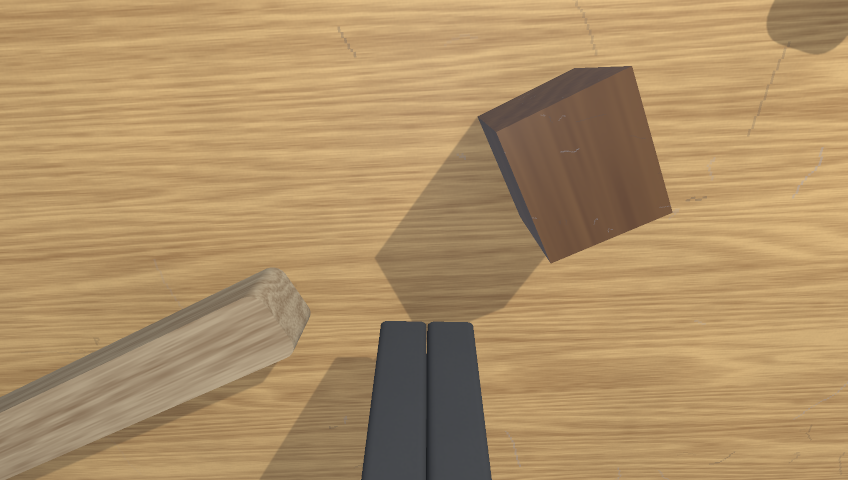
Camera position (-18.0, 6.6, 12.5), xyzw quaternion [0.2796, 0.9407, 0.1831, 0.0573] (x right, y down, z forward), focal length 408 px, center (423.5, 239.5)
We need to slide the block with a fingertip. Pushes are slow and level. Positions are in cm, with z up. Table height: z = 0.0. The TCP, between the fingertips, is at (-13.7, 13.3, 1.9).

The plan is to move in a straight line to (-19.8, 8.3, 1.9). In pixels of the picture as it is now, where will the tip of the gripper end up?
(526, 91)

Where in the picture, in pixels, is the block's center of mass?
(563, 158)

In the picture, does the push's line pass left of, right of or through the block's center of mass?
Left of it

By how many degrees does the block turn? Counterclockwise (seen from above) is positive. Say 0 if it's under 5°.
-27
